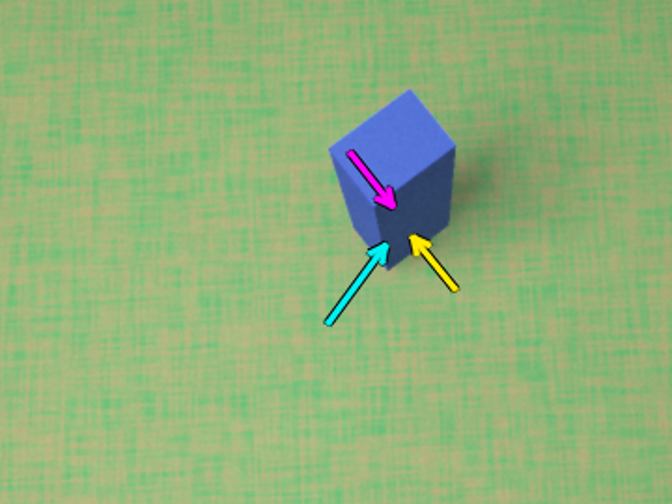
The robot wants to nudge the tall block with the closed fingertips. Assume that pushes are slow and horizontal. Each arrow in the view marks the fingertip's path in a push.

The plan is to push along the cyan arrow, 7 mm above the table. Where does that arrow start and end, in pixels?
From [328, 322] to [385, 245]

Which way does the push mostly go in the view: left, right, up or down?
up

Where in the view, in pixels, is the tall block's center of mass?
[397, 192]

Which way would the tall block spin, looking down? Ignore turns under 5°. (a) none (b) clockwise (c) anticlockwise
a
